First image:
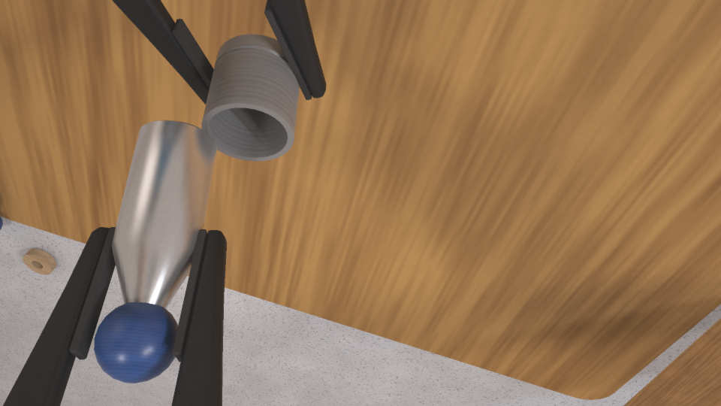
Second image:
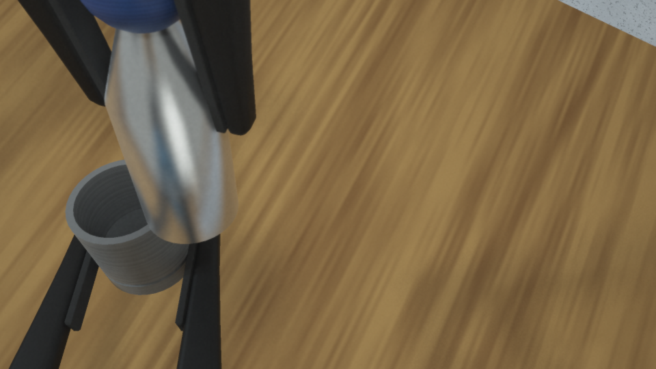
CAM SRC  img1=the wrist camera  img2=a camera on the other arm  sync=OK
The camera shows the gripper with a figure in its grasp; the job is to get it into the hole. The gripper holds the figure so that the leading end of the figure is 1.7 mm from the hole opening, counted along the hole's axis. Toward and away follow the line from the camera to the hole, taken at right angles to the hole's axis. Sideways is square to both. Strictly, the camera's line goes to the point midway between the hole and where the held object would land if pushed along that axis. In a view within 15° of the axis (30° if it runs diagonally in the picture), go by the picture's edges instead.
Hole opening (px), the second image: x=120, y=198
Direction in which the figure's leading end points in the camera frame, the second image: [-0.04, 0.70, 0.72]
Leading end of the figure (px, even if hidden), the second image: x=193, y=209
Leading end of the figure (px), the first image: x=178, y=139
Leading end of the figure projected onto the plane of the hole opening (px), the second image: x=195, y=214
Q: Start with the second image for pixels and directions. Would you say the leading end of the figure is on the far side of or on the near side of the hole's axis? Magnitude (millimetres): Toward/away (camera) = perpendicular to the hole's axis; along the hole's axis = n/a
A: Near side, 11.9 mm
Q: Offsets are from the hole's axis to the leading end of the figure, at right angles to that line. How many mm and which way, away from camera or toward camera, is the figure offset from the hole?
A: 11.9 mm toward the camera.
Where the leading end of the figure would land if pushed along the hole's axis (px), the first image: x=180, y=134
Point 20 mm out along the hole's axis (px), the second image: x=83, y=133
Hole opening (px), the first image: x=248, y=134
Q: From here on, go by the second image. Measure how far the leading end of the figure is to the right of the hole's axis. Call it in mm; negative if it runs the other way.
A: 12.0
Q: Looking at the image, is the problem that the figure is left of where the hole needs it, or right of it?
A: It's right of it.
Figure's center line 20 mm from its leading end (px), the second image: x=175, y=133
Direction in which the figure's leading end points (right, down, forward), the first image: [0.03, -0.91, 0.42]
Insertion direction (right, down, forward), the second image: [0.01, 0.61, 0.79]
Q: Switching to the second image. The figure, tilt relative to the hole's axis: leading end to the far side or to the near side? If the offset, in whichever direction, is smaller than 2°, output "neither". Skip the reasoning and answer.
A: Near side
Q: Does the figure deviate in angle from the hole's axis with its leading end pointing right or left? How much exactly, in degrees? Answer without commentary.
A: Left, 5°
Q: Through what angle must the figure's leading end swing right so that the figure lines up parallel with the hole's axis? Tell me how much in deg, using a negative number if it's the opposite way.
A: 5
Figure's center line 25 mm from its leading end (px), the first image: x=159, y=234
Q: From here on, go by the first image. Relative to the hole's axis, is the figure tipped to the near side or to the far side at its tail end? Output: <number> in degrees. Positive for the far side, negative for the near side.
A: 7
